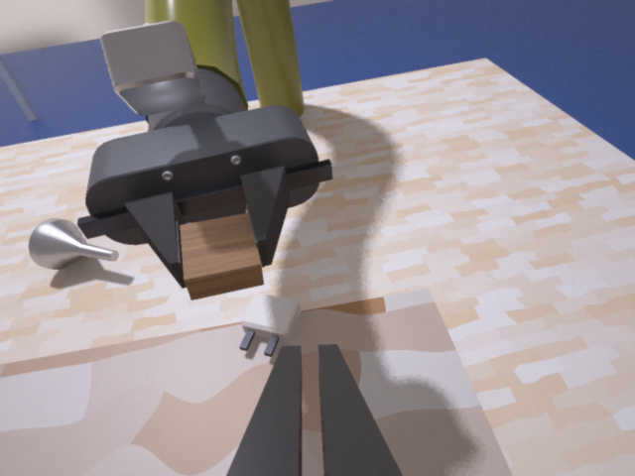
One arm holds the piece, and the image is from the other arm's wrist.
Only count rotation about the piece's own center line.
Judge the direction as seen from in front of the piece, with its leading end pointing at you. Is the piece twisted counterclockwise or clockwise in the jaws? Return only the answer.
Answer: clockwise

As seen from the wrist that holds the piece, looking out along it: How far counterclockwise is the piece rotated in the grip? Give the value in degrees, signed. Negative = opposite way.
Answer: +5

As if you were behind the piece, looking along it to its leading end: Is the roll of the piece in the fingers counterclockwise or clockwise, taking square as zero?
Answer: counterclockwise
